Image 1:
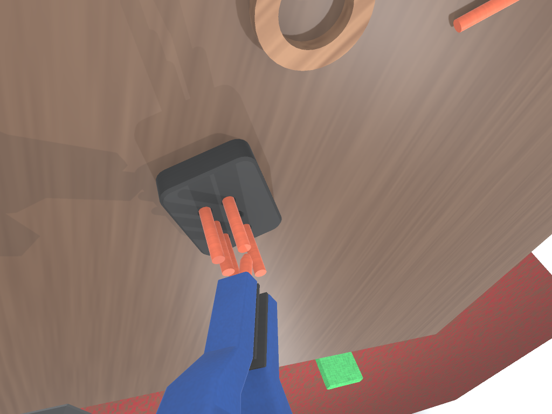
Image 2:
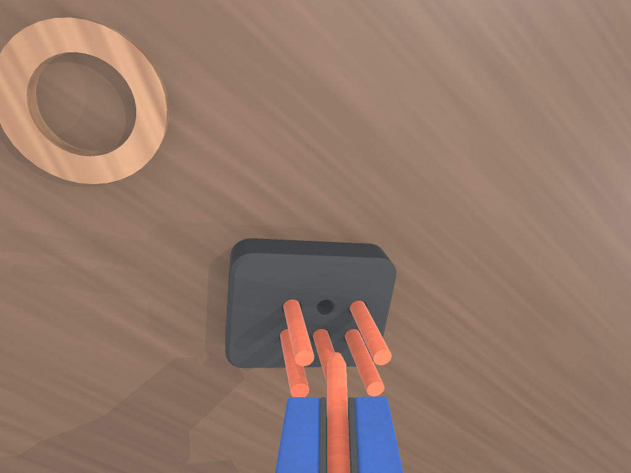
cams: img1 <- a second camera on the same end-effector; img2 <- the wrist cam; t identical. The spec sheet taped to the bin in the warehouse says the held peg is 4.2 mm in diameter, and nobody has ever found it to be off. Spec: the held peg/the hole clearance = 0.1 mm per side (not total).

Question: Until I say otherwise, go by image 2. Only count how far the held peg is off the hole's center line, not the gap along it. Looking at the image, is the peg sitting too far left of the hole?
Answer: Yes
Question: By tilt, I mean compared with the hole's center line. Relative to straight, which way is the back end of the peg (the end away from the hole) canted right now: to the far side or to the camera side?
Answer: Far side
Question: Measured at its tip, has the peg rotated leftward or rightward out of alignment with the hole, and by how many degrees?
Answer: Rightward, 15°
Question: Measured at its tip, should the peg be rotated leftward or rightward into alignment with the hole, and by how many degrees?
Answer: Leftward, 15°
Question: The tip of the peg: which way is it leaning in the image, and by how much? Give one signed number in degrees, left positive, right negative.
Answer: -15°
